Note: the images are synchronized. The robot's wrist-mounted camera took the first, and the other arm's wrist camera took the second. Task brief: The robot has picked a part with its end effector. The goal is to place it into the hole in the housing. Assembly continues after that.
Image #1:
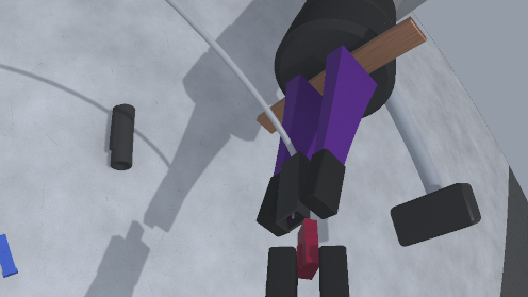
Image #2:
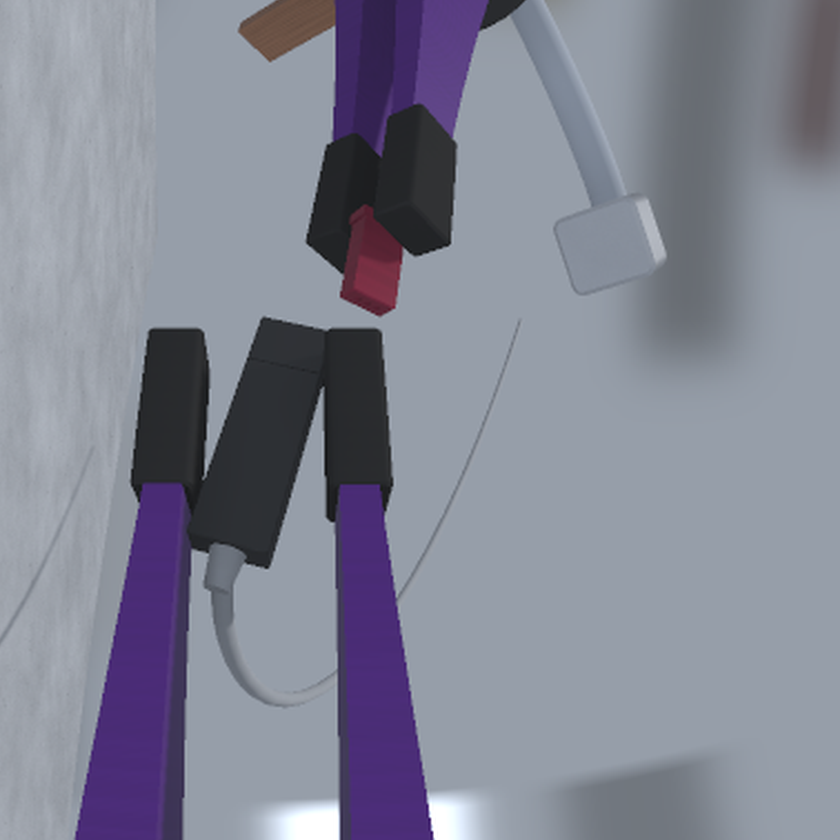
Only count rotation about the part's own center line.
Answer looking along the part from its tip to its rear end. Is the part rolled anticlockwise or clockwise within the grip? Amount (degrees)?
Anticlockwise, 18°
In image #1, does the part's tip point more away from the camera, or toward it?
Away
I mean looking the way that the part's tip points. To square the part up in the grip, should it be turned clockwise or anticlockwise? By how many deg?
Anticlockwise, 18°
